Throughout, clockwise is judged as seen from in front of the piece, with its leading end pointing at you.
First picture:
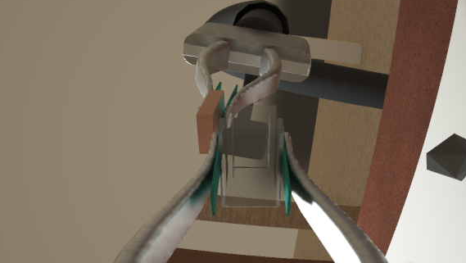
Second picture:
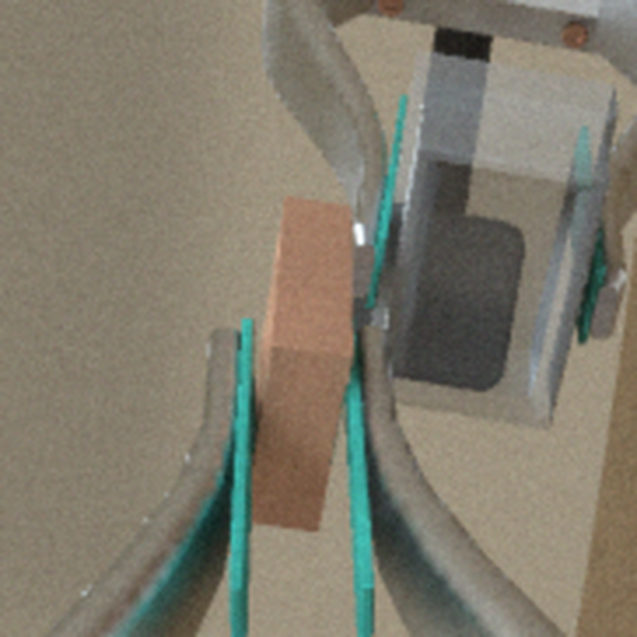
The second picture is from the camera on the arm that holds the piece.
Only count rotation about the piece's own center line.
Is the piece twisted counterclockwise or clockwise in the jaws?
counterclockwise
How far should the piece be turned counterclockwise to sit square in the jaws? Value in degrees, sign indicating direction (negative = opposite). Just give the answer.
-9
